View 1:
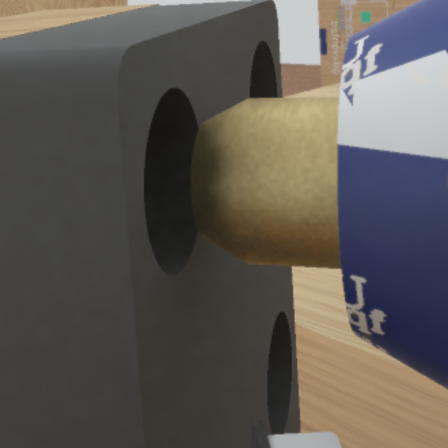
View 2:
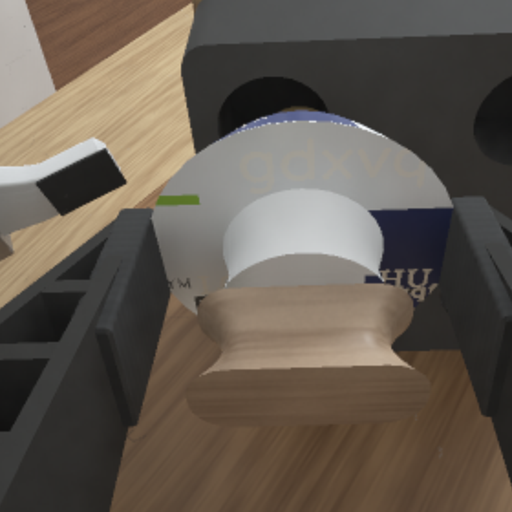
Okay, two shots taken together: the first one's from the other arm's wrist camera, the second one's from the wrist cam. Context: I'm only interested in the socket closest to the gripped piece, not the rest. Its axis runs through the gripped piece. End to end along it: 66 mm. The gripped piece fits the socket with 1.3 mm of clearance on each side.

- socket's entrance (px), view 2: [274, 128]
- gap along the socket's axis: 0.0029 m
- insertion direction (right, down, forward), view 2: [-0.01, -0.68, 0.73]
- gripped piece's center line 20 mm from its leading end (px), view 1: [349, 182]
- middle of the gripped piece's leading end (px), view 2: [299, 139]
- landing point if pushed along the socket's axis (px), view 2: [299, 132]
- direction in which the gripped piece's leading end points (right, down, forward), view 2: [-0.01, -0.68, 0.73]
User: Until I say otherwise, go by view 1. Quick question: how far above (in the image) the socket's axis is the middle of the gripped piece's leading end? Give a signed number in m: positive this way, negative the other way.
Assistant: 0.0002
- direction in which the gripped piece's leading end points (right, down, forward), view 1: [-0.93, 0.03, 0.36]
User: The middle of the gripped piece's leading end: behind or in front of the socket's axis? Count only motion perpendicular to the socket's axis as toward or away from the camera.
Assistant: behind
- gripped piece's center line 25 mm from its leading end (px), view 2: [301, 211]
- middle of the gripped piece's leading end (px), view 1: [207, 179]
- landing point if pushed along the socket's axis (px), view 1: [188, 178]
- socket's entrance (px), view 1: [176, 180]
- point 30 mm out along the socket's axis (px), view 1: [401, 185]
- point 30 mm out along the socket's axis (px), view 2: [272, 214]
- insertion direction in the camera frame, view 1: [-0.93, 0.03, 0.36]
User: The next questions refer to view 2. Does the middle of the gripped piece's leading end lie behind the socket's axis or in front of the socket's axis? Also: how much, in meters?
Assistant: behind, 0.0011 m
